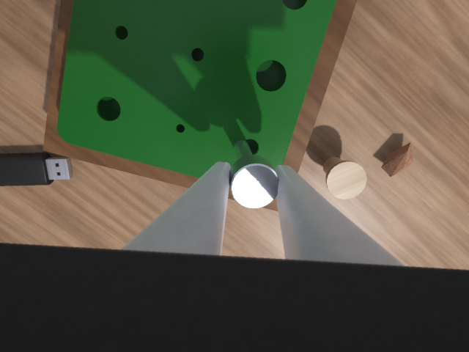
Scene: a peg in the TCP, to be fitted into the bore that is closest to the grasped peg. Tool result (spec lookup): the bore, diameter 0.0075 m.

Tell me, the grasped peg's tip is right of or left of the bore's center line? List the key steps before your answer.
Leading end at (241, 146), bore at (250, 147)
Gap along the axis ≈ 1.6 mm
Pushed straight in, it lands at (241, 146)
Its miss has a component of 8.8 px left
Scale that way ≈ 2.26 px/mm
Offset = 8.8 / 2.26 = 3.9 mm
So: left
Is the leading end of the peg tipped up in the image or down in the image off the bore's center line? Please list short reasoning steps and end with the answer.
Leading end at (241, 146)
30 mm back along its center line: (250, 172)
If it were straight, that would be at (242, 165)
The difference has a component of 7.7 px down in the image
At about 2.67 px/mm, that's 7.7 / 2.67 = 2.9 mm
Its tail end leans asin(2.9 / 30) = 6° that way, so its leading end points up in the image
So: up
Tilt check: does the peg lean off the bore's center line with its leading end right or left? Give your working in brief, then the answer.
Leading end at (241, 146)
30 mm back along its center line: (250, 172)
If it were straight, that would be at (242, 165)
The difference has a component of 7.7 px right
At about 2.78 px/mm, that's 7.7 / 2.78 = 2.8 mm
Its tail end leans asin(2.8 / 30) = 5° that way, so its leading end points left
So: left
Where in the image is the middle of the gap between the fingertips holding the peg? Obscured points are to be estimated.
(252, 174)
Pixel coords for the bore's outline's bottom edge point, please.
(249, 155)
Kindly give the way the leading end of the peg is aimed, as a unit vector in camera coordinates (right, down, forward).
[-0.09, -0.39, 0.92]
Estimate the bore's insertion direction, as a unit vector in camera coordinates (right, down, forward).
[0.00, -0.30, 0.96]
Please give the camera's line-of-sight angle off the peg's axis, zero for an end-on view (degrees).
19°
